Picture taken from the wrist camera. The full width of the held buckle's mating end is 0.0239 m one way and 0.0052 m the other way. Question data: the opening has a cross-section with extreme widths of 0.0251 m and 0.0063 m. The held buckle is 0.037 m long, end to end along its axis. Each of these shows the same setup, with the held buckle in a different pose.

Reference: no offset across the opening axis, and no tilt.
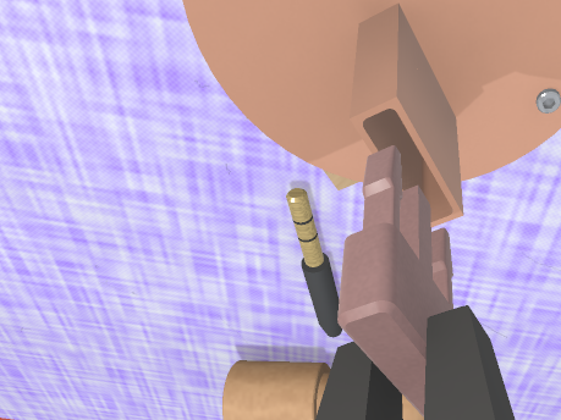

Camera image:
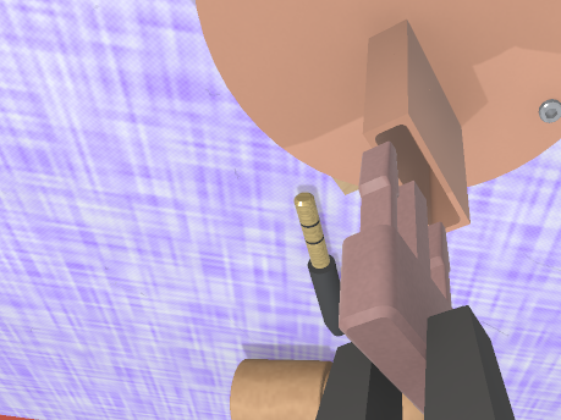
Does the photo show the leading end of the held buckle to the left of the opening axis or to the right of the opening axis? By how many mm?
left, 2.5 mm

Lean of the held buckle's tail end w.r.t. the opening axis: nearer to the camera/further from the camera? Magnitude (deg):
further, 2°

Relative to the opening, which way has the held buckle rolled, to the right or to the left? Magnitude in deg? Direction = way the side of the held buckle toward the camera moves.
0°

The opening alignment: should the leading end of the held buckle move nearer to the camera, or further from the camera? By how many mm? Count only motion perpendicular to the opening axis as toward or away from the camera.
further, 5.8 mm
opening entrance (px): (420, 182)

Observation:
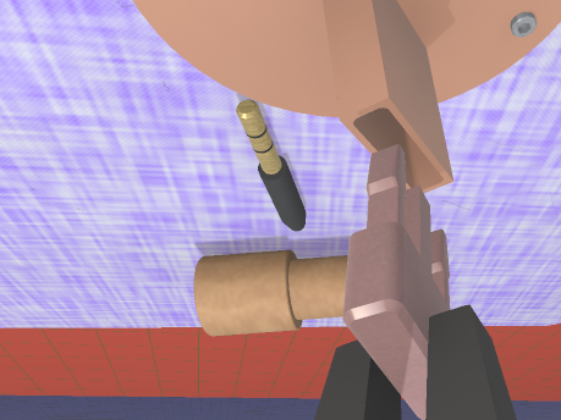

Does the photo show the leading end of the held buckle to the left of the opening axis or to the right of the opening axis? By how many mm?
right, 0.2 mm

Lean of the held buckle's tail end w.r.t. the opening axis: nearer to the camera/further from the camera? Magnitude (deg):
nearer, 19°

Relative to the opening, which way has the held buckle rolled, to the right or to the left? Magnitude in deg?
right, 4°

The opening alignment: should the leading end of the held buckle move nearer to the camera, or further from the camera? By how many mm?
nearer, 0.6 mm
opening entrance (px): (402, 153)

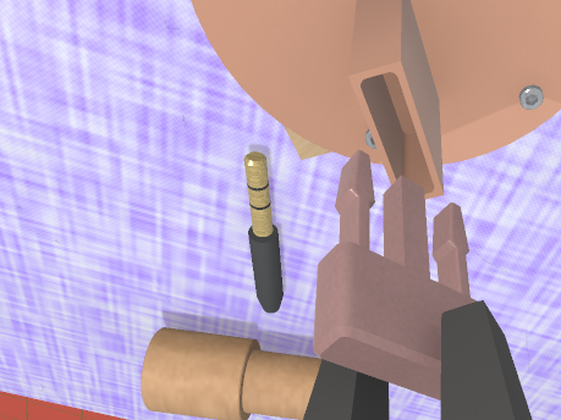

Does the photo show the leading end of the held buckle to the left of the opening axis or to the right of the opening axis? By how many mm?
right, 0.7 mm

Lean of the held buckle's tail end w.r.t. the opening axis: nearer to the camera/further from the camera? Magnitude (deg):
further, 4°

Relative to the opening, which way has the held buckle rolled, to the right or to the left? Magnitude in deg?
left, 36°

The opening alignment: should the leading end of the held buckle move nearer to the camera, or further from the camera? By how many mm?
nearer, 2.4 mm
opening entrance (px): (400, 140)

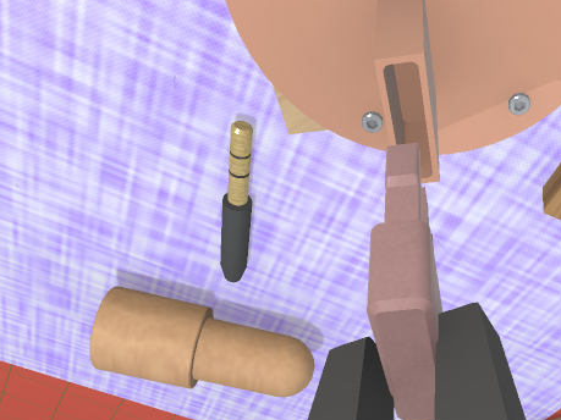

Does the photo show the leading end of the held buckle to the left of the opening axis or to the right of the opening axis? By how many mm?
right, 0.3 mm

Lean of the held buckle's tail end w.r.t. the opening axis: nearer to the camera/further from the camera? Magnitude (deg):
0°

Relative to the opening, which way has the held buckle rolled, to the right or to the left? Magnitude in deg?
0°

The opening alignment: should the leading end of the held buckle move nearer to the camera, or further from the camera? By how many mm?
0.0 mm
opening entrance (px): (409, 125)
